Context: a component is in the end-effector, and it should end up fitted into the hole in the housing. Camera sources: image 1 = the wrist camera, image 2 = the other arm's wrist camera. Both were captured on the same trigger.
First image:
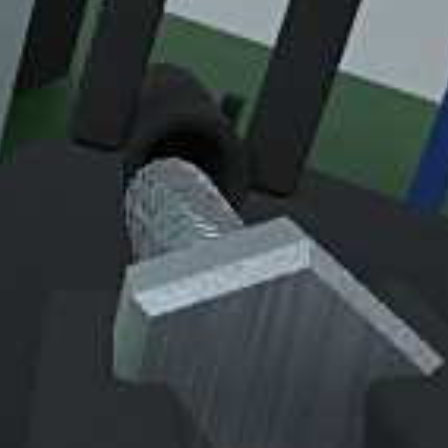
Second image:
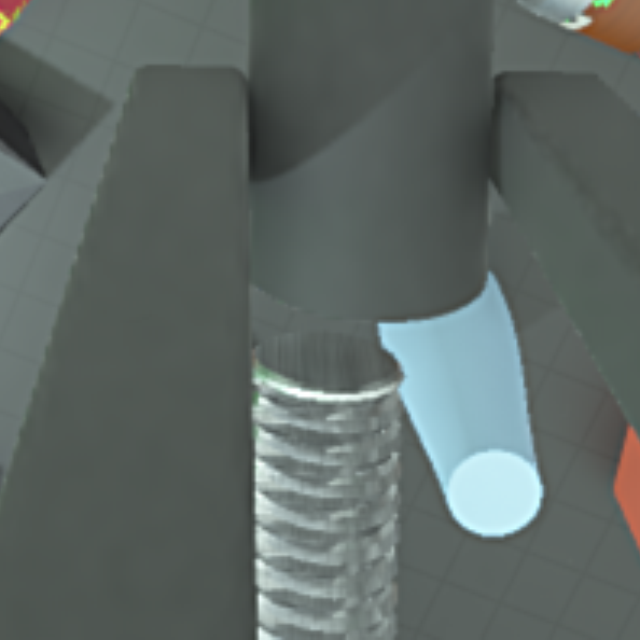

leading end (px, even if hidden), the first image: [169, 202]
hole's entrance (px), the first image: [186, 174]
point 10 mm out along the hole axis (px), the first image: [192, 188]
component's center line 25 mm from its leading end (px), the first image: [182, 230]
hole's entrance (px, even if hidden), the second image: [363, 271]
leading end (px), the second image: [326, 357]
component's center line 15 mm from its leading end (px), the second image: [320, 512]
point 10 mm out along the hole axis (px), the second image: [360, 372]
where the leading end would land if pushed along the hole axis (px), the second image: [328, 257]
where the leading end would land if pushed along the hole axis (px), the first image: [165, 187]
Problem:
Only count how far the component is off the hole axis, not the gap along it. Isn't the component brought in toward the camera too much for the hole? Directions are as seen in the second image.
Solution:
No
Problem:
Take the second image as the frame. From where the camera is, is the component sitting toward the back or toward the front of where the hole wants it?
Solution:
back
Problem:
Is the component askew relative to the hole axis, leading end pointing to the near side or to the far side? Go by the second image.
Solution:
far side
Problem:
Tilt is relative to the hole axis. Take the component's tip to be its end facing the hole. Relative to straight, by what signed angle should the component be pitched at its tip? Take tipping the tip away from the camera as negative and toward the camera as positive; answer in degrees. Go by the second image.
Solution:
+5.5°
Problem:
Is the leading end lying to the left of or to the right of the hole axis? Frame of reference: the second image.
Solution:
left
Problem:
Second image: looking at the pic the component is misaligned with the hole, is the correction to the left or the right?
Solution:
to the right
